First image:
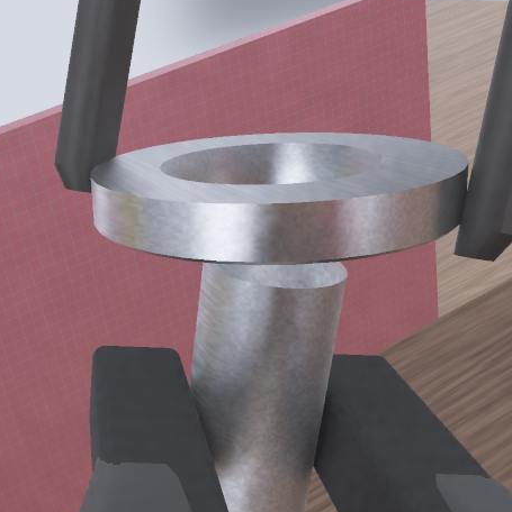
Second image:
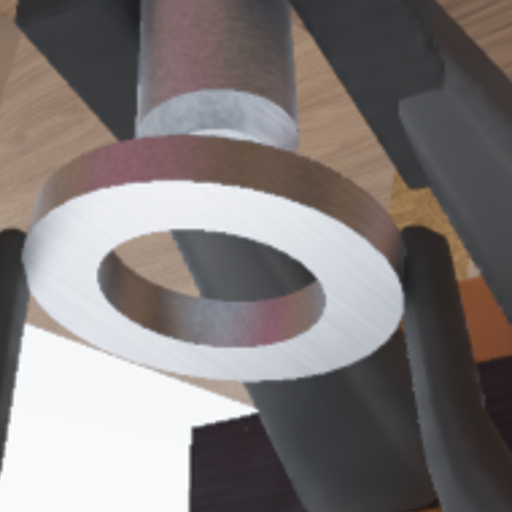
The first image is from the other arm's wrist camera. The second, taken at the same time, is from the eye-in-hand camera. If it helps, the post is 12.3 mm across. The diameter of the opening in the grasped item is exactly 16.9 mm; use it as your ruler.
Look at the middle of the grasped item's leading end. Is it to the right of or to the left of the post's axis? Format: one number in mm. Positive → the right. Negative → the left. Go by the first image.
-1.0

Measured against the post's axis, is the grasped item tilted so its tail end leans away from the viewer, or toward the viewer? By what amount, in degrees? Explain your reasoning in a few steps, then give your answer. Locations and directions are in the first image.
If it were straight, the grasped item would be seen about 75° from end-on
It's seen about 76° from end-on
Its tail end leans 76 - 75 = 1° away from the viewer, so its leading end points toward the viewer
Final answer: away, 1°

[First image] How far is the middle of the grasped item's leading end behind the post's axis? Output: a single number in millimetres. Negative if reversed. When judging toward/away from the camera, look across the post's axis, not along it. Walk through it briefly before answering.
The first image: leading end at (268, 212), post at (277, 241)
The second image: leading end at (217, 244), post at (217, 163)
Let g be the gap along the axis, d the offset away from the first image's camera, and s the offset to the right in the first image
s ≈ -1.0 mm
In the first image it looks 2.2 mm out along the axis: 0.96 g + 0.29 d = 2.2
In the second image it looks 6.1 mm out along the axis: 0.8 g - 0.59 d - 0.11 s = 6.1
Solving: g = 3.8 mm, d = -5.0 mm
Final answer: -5.0

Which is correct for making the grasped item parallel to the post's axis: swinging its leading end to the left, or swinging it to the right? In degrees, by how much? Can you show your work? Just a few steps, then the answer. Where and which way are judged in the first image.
Leading end at (268, 212)
10 mm back along its center line: (268, 85)
If it were straight, that would be at (286, 85)
The difference has a component of 18.1 px to the left
At about 13.55 px/mm, that's 18.1 / 13.55 = 1.3 mm
Its tail end leans asin(1.3 / 10) = 7° that way, so its leading end points to the right
Final answer: left, 7°
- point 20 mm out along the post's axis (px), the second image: (220, 414)
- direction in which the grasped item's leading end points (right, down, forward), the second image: [0.11, -0.78, 0.61]
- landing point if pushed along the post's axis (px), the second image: (217, 203)
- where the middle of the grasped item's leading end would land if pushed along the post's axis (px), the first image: (262, 257)
